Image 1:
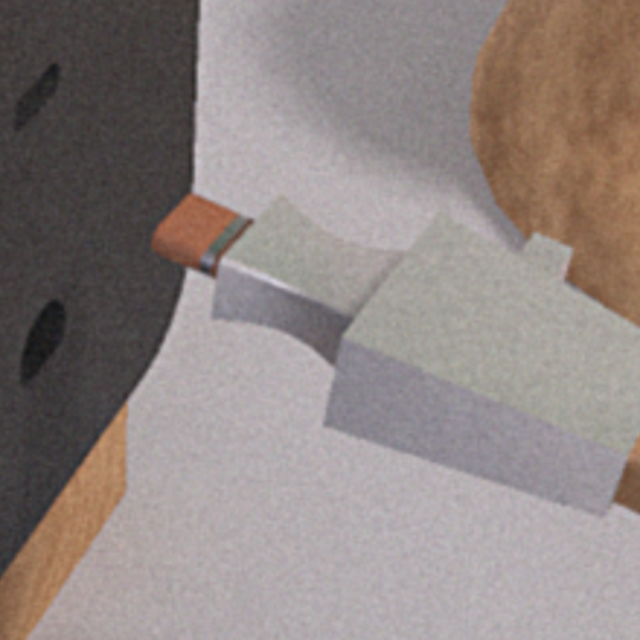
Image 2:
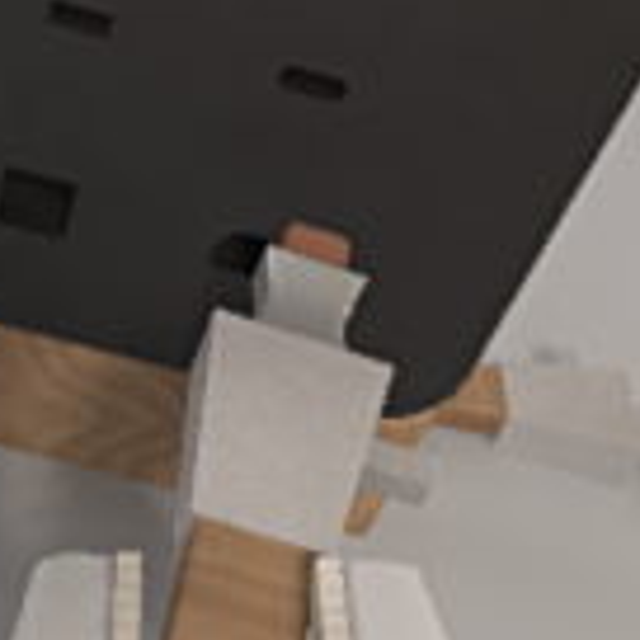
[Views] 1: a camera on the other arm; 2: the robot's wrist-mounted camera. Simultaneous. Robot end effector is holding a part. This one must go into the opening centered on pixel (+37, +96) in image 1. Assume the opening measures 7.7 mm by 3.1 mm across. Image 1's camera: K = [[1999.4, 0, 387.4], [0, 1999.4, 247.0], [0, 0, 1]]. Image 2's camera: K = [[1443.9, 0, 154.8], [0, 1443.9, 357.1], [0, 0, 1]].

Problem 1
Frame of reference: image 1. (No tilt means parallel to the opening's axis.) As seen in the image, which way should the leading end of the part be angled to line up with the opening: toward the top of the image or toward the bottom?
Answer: bottom

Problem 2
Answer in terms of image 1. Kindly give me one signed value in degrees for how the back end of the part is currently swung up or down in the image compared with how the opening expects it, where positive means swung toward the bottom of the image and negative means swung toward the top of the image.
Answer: +7°

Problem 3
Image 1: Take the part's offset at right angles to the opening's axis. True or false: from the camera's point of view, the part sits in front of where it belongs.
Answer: False

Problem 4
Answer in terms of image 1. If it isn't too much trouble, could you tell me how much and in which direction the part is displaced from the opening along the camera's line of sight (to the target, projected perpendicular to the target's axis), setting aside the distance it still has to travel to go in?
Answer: 11.8 mm away from the camera

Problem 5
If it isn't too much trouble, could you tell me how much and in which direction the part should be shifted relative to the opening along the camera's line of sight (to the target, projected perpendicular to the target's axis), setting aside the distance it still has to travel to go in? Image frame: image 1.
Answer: 11.8 mm toward the camera

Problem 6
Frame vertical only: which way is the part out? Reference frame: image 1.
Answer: Toward the bottom
